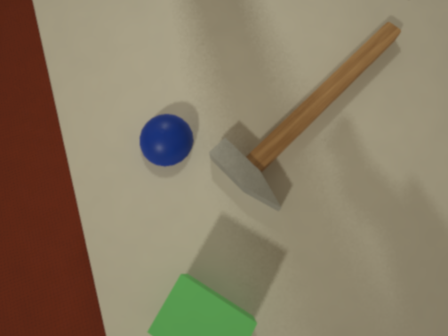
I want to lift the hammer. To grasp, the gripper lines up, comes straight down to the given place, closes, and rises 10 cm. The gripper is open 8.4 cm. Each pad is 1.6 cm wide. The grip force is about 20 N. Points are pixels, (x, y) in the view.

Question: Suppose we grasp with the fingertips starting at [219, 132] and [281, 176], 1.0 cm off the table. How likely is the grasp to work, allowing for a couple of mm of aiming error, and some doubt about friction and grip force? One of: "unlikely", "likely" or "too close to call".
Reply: too close to call
